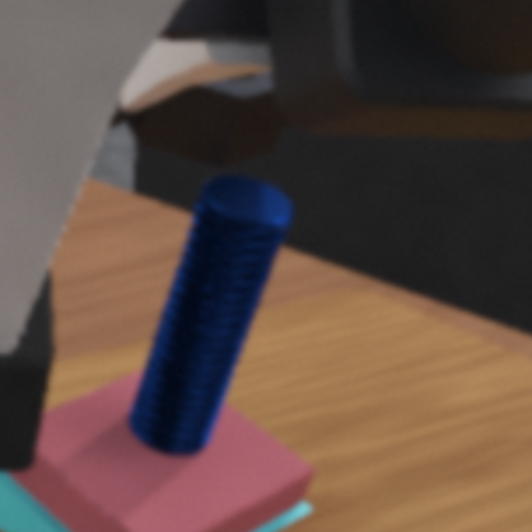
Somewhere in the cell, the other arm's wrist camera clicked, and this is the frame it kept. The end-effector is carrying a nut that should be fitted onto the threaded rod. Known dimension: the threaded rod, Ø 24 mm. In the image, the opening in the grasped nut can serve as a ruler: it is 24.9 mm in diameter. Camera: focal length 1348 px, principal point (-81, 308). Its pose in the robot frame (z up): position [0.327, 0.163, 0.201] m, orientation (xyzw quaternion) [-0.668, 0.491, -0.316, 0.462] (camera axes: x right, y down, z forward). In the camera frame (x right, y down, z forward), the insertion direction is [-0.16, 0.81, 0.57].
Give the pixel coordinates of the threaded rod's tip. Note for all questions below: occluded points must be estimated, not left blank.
(248, 197)
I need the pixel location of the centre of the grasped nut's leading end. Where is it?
(191, 127)
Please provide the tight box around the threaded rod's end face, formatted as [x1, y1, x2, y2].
[205, 174, 291, 220]
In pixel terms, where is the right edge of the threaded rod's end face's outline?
(291, 209)
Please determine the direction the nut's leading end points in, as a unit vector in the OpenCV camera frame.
[-0.16, 0.81, 0.57]
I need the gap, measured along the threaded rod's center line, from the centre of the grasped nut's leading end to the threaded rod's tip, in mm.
1.1 mm
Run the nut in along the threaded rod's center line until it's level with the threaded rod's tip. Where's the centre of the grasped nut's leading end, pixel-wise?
(190, 131)
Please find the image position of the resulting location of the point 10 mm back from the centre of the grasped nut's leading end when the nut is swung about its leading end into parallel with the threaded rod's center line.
(202, 93)
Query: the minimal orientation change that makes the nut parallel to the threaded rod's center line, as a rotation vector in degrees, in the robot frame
[0, 0, 0]
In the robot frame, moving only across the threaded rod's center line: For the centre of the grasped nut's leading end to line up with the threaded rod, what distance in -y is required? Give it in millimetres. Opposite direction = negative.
18.4
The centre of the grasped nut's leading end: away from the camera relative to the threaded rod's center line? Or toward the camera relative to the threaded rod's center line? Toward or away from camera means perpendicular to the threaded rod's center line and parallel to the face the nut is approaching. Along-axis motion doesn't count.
away
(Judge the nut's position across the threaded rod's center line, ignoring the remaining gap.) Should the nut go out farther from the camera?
No
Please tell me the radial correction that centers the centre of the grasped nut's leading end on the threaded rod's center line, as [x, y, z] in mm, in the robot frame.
[-27.0, -18.4, -9.0]
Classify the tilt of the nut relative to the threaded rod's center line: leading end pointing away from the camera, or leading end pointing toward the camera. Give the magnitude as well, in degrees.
0 degrees
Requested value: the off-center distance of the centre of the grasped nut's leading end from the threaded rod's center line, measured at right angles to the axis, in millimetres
33.9 mm
